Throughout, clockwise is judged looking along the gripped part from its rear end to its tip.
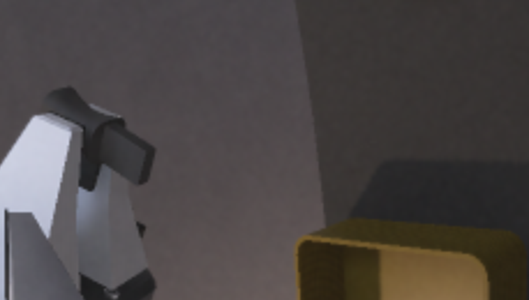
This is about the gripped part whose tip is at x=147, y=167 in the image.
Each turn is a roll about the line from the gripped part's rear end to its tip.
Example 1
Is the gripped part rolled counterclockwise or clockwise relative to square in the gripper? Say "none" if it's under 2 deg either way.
clockwise
